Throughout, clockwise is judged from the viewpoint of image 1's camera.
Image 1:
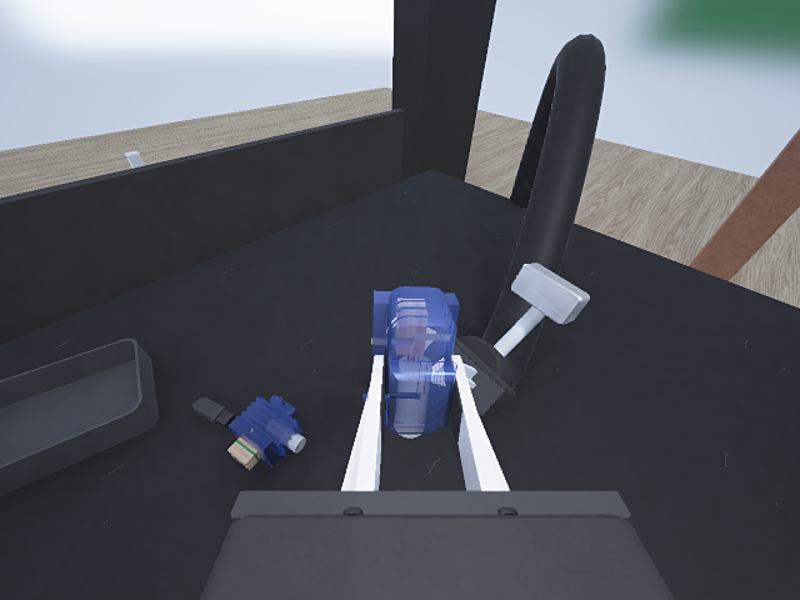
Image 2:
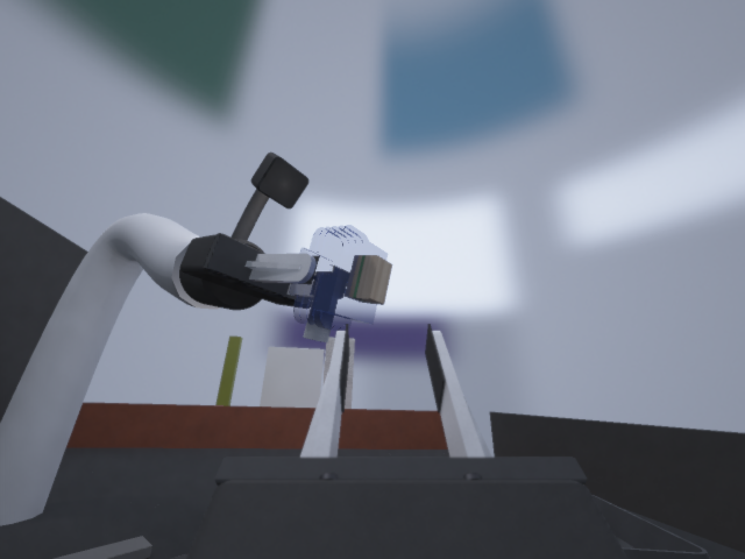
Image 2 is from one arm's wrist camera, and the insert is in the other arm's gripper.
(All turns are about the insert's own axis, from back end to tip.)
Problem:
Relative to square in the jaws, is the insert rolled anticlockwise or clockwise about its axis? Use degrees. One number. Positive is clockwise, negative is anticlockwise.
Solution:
3.4
